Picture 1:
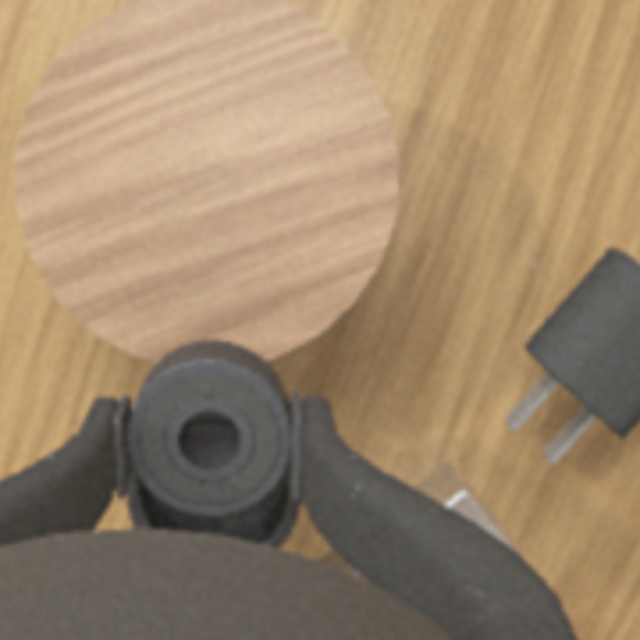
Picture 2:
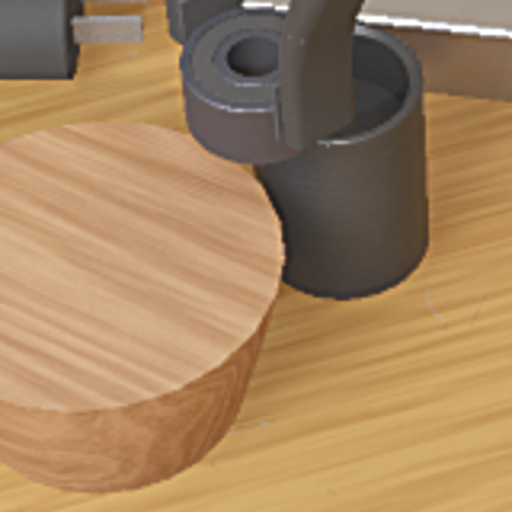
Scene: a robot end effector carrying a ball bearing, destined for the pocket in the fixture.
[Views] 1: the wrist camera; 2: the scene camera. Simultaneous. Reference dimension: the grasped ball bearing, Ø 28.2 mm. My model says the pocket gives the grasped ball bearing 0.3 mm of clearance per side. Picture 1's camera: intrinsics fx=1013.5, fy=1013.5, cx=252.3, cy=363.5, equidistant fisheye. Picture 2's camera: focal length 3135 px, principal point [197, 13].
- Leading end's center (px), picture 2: [259, 110]
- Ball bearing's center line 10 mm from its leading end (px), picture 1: [210, 432]
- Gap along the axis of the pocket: 2.7 mm
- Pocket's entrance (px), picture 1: [213, 496]
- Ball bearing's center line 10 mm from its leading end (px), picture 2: [256, 72]
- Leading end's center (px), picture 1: [212, 414]
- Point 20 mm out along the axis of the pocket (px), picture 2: [329, 3]
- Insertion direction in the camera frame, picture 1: [0.00, -0.27, 0.96]
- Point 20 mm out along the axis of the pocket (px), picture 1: [209, 541]
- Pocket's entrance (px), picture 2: [334, 79]
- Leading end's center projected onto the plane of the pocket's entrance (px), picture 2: [260, 120]

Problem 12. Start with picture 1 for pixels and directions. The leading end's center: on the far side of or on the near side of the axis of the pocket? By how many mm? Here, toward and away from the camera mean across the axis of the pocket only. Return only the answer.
Near side, 17.3 mm

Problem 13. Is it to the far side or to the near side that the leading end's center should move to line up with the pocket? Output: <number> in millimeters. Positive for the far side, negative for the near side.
17.3
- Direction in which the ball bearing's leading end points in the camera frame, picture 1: [0.00, -0.27, 0.96]
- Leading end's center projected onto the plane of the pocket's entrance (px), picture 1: [213, 409]
